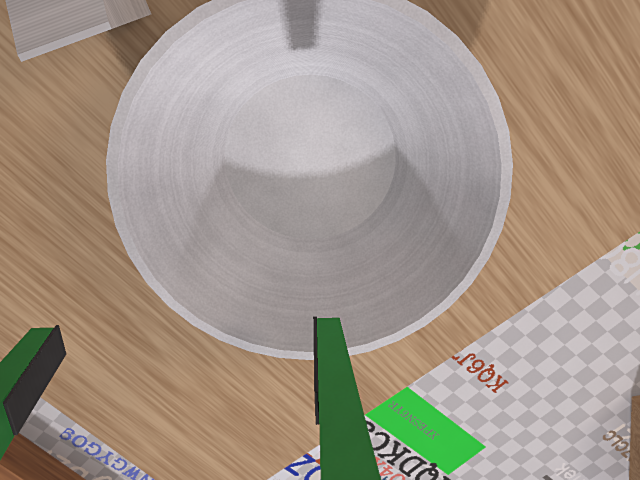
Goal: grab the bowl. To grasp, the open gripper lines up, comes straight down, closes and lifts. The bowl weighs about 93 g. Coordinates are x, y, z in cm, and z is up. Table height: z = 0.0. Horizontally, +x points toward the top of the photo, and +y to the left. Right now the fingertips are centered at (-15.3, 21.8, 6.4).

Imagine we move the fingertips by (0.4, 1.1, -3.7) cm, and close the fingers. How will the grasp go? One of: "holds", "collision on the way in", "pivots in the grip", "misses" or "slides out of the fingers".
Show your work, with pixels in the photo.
Open fingertips: (67, 269) and (281, 262)
Their height above the table: 2.7 cm
Way in: clear.
The fingers overlap it by 1.2 cm from their tips.
Width at the pads: 2.0 cm
Once gripped, the pads press on it about 30° from head-on.
Weight: about 93 g
Center of mass: (310, 173), 5.7 cm horizontally from the middle of where it's gripped
That's more twist than the pads can resist.
Answer: pivots in the grip
